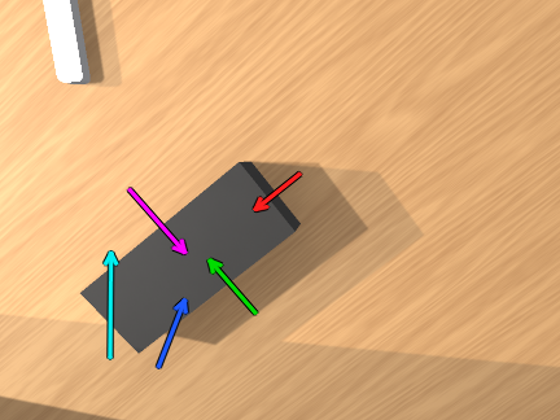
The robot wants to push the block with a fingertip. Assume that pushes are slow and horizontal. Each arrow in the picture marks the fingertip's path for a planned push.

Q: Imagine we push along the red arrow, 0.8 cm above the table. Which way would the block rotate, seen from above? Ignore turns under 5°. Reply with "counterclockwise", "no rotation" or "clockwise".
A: no rotation
